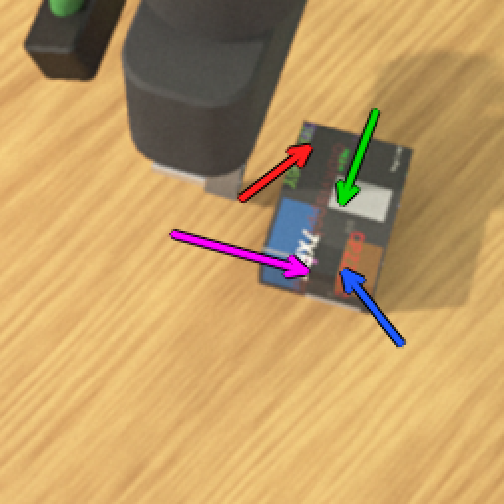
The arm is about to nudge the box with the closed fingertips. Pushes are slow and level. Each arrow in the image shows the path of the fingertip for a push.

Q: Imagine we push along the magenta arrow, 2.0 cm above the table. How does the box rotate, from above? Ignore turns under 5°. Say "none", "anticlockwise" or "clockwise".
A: anticlockwise
